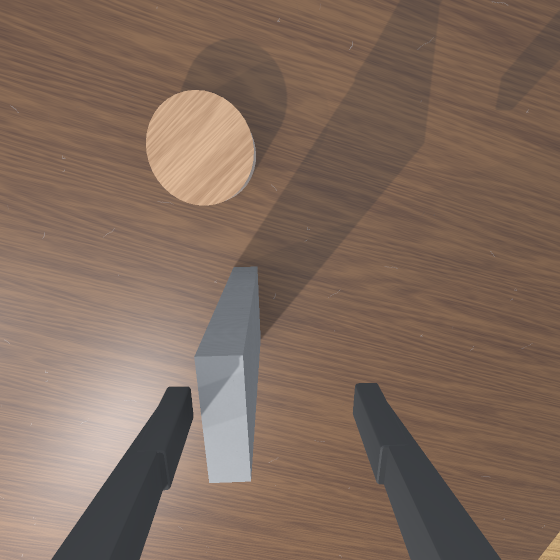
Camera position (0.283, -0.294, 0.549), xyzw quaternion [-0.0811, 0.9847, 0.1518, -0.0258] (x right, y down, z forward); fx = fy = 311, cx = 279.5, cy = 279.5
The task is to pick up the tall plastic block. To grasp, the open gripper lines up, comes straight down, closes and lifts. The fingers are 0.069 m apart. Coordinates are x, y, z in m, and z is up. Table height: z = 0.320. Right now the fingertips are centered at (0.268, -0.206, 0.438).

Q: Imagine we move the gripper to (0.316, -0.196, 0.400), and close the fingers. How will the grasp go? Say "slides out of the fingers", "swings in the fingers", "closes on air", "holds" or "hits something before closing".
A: hits something before closing

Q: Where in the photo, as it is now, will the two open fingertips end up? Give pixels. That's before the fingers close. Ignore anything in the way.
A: (117, 359) and (246, 357)

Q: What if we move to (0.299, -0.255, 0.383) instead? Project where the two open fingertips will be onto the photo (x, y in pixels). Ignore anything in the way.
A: (167, 251) and (294, 250)

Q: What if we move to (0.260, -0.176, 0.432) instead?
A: (208, 446) and (352, 443)

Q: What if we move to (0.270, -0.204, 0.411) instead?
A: (202, 369) and (336, 366)

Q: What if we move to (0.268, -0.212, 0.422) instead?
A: (201, 368) and (348, 366)
